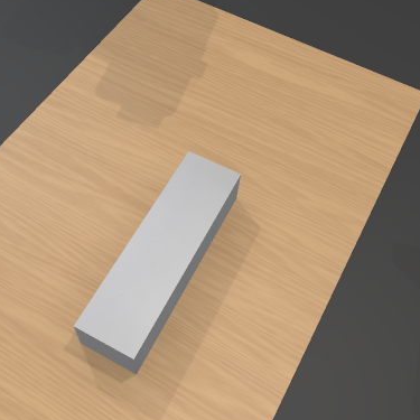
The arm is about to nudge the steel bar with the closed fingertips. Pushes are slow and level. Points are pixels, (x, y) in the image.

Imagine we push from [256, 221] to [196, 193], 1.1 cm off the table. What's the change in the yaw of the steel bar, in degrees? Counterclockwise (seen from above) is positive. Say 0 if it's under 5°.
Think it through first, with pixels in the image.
In the image, it goes mostly left.
The center of mass is at [164, 254].
The push's line passes above the center of mass.
Pushing left, above the center of mass, turns it counterclockwise.
Answer: 21
